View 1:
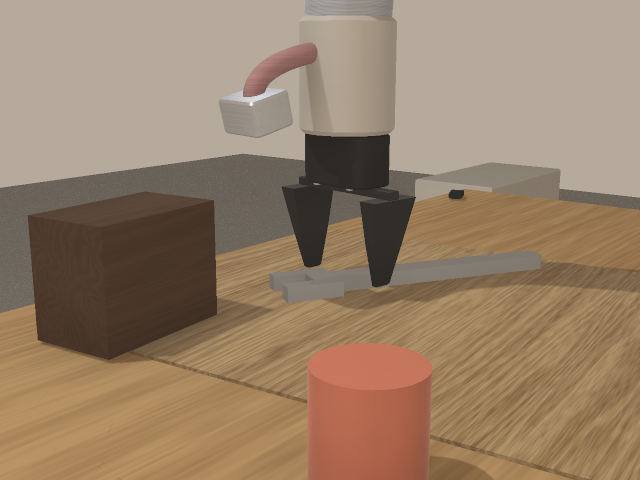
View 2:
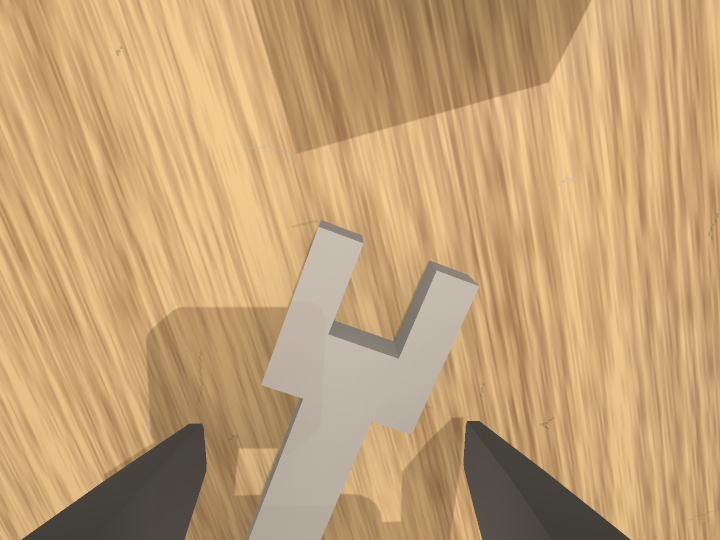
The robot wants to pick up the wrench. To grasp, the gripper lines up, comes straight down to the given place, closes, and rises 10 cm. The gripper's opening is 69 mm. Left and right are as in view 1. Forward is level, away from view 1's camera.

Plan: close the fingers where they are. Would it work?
No
